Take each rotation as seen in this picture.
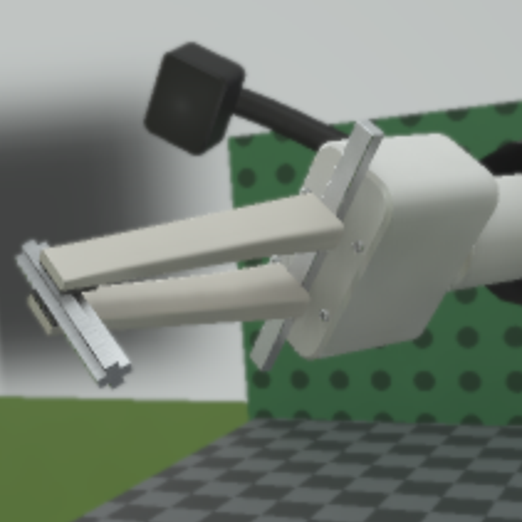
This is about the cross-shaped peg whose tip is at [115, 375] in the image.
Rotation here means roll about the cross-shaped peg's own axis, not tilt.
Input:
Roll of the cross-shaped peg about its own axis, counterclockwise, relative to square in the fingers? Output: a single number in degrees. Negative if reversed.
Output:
28
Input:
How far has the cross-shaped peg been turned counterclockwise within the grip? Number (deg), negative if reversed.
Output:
28
